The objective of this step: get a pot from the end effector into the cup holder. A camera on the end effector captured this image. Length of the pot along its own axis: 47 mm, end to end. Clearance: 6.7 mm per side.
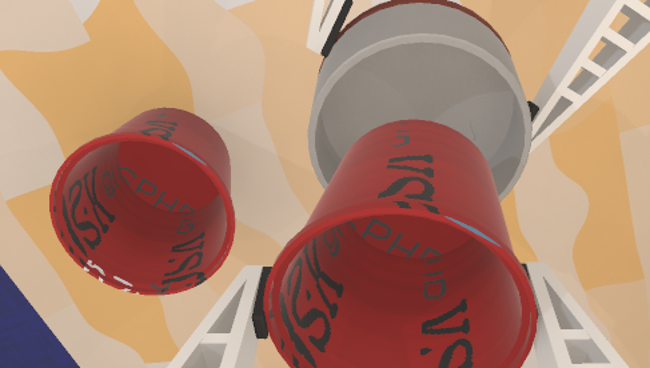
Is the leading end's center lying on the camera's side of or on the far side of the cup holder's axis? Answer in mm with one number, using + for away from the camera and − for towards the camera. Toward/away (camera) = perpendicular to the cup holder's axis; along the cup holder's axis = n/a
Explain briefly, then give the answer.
Leading end at [414, 194], cup holder at [419, 147]
Gap along the axis ≈ 11.4 mm
Pushed straight in, it lands at [413, 169]
Its miss has a component of 21.6 px away from the camera
Scale that way ≈ 3.53 px/mm
Offset = 21.6 / 3.53 = 6.1 mm
Final answer: 6.1
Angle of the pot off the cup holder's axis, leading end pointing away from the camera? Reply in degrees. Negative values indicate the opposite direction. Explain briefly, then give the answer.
If it were straight, the pot would be seen about 34° from end-on
It's seen about 30° from end-on
Its rear end leans 34 - 30 = 4° towards the camera, so its leading end points away from the camera
Final answer: 4
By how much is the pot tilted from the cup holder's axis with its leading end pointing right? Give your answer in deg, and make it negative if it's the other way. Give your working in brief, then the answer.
Leading end at [414, 194]
30 mm back along its center line: [405, 268]
If it were straight, that would be at [419, 277]
The difference has a component of 13.2 px left
At about 4.93 px/mm, that's 13.2 / 4.93 = 2.7 mm
Its rear end leans asin(2.7 / 30) = 5° that way, so its leading end points right
Final answer: 5
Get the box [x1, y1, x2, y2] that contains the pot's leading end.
[336, 119, 494, 258]
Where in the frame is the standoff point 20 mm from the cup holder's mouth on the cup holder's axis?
[423, 192]
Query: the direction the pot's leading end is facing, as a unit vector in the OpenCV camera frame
[0.09, -0.62, 0.78]
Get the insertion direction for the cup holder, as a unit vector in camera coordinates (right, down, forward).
[-0.01, -0.68, 0.74]
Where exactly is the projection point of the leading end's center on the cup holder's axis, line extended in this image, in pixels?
[421, 171]
